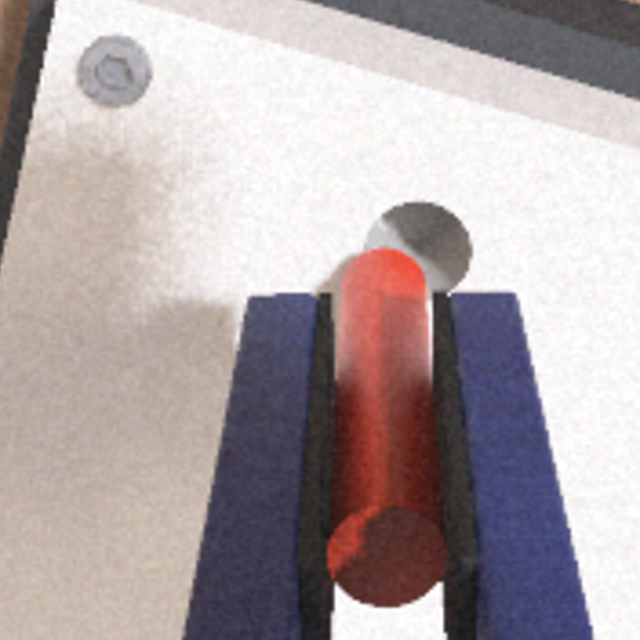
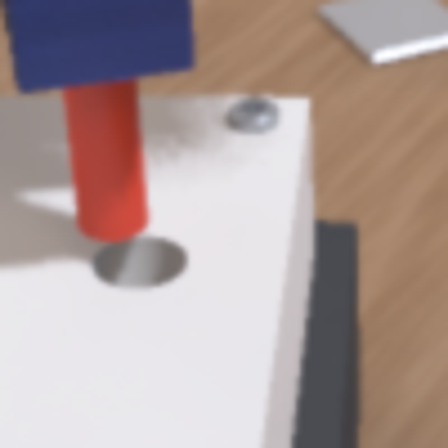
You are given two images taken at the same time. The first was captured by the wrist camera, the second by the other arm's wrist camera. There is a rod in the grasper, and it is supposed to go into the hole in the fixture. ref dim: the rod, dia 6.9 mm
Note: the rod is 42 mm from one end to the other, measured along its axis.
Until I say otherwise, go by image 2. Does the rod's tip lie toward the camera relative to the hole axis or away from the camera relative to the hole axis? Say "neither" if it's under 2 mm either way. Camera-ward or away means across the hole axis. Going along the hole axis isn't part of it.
away
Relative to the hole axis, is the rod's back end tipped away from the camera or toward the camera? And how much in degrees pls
away, 0.2°
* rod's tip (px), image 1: (384, 287)
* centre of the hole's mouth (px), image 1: (418, 252)
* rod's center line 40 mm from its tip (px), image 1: (386, 542)
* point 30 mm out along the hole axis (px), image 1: (430, 413)
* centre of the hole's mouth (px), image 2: (140, 262)
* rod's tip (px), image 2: (113, 221)
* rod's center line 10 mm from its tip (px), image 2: (104, 129)
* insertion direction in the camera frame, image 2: [0.09, 0.88, 0.46]
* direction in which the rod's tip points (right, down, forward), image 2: [0.09, 0.88, 0.46]
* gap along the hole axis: 0.0030 m
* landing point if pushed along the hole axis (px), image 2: (116, 248)
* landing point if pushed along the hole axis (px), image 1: (383, 274)
